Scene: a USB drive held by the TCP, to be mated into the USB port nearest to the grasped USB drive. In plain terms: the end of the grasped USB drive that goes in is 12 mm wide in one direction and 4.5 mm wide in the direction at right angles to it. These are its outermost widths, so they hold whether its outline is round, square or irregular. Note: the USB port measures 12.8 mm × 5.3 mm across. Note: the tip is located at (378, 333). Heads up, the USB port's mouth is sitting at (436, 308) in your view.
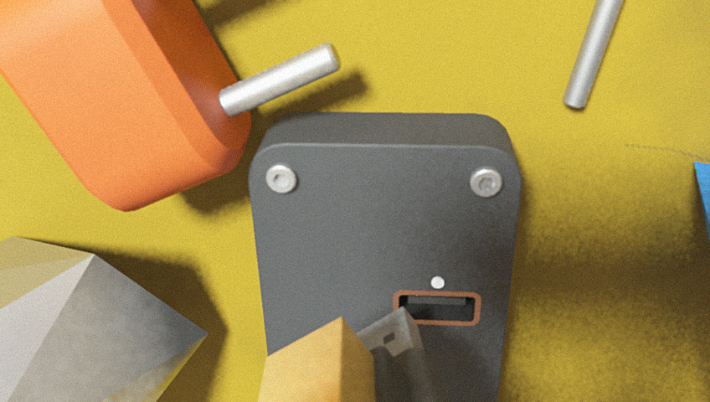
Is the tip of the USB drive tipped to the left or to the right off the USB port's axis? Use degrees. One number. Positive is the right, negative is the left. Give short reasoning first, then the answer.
Tip at (378, 333)
10 mm back along its center line: (385, 375)
If it were straight, that would be at (374, 378)
The difference has a component of 10.5 px to the right
At about 6.9 px/mm, that's 10.5 / 6.9 = 1.5 mm
Its back end leans asin(1.5 / 10) = 9° that way, so its tip points to the left
Answer: -9

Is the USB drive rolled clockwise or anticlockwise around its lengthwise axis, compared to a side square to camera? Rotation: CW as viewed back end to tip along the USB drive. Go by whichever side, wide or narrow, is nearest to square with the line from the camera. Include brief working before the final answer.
Across its tip, its midline runs from (346, 351) to (410, 314)
Square to the camera, that would run from (340, 339) to (415, 327)
So it's rolled about 25° anticlockwise
Answer: Anticlockwise

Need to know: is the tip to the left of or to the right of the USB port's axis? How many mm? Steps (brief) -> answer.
Tip at (378, 333), USB port at (436, 308)
Gap along the axis ≈ 8.3 mm
Pushed straight in, it lands at (380, 300)
Its miss has a component of 55.9 px to the left
Scale that way ≈ 5.94 px/mm
Offset = 55.9 / 5.94 = 9.4 mm
Answer: 9.4 mm left

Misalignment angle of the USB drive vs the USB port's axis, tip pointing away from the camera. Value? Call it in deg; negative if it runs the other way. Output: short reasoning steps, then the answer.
If it were straight, the USB drive would be seen about 41° from end-on
It's seen about 37° from end-on
Its back end leans 41 - 37 = 4° nearer to the camera, so its tip points further from the camera
Answer: 4

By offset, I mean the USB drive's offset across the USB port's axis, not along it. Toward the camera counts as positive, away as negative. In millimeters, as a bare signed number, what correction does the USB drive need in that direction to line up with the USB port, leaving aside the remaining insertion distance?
-1.2

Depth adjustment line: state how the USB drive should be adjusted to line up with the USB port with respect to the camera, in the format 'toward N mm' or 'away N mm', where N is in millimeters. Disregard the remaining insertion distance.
away 1.2 mm

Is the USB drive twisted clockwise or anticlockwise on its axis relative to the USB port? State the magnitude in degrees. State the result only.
32° anticlockwise

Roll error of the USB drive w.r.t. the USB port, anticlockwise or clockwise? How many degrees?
32° anticlockwise
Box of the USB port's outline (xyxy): [398, 294, 475, 321]
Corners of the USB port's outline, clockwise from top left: (398, 294), (475, 296), (473, 321), (398, 319)
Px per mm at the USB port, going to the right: 6.0
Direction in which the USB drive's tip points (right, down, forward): [-0.07, -0.43, 0.90]
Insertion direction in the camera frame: [0.08, -0.49, 0.87]
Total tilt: 9°
